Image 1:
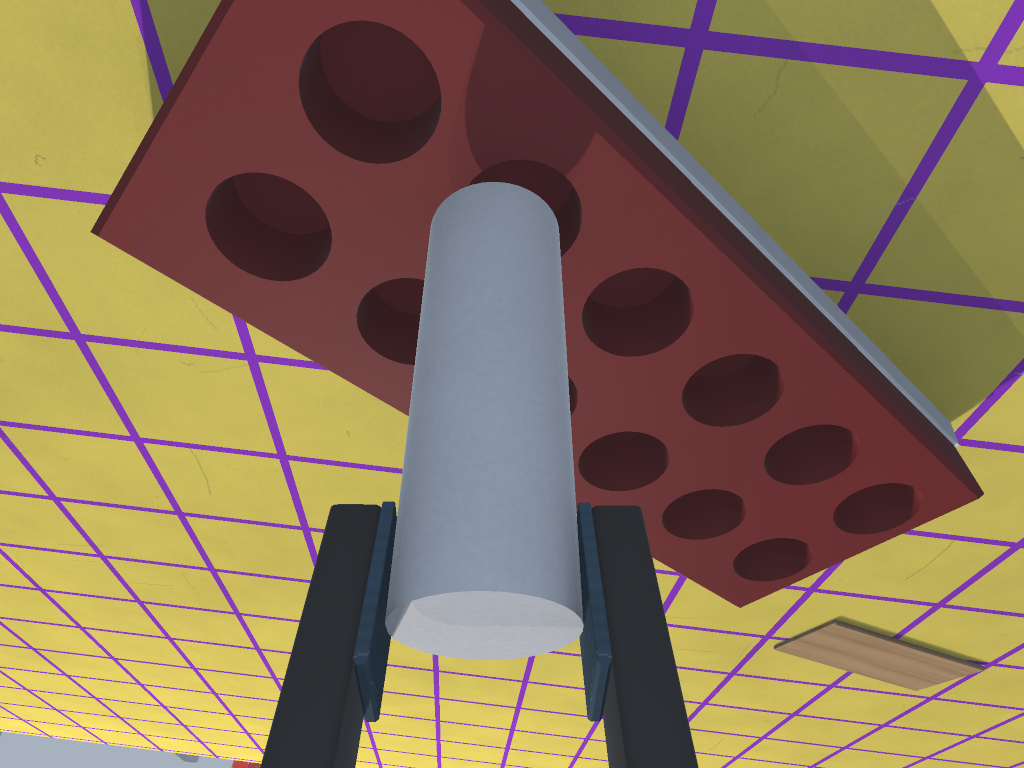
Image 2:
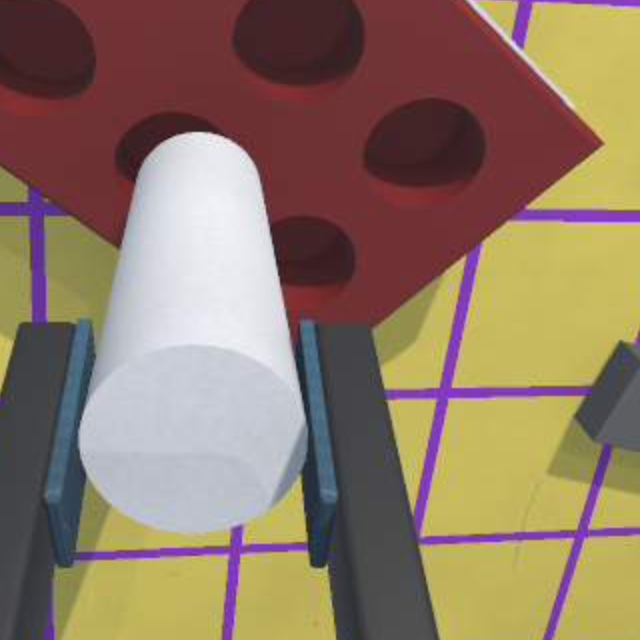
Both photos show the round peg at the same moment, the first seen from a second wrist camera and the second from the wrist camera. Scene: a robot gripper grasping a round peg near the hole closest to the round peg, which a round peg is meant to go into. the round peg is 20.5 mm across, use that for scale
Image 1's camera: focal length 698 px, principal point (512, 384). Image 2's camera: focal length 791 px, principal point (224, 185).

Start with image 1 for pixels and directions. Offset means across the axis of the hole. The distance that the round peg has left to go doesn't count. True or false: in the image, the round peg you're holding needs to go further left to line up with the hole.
False
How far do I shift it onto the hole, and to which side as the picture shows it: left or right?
4 mm to the right
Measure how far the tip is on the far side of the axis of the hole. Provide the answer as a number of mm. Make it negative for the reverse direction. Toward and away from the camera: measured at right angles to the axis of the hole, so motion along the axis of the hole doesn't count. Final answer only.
-1
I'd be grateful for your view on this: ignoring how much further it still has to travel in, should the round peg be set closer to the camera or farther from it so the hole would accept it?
farther
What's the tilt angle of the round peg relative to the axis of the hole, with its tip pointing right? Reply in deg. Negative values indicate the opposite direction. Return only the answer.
0.4
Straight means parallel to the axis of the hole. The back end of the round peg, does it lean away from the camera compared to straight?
Yes
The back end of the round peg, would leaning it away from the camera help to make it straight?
No
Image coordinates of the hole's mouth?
(520, 218)
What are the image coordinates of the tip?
(494, 236)
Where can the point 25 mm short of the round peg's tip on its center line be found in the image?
(491, 354)
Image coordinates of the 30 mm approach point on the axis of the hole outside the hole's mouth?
(523, 330)
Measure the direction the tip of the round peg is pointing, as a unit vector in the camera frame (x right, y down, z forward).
[0.00, -0.78, 0.62]
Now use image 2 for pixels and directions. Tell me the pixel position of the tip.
(198, 192)
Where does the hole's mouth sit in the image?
(174, 167)
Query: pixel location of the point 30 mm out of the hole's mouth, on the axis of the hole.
(166, 270)
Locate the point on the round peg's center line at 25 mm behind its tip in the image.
(197, 259)
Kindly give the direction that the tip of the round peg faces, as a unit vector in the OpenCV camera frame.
[-0.02, -0.35, 0.94]
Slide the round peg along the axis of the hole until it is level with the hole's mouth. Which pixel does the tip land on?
(198, 172)
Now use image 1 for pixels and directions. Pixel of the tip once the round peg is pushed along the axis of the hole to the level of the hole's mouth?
(495, 214)
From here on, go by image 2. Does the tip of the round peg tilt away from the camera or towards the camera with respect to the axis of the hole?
away
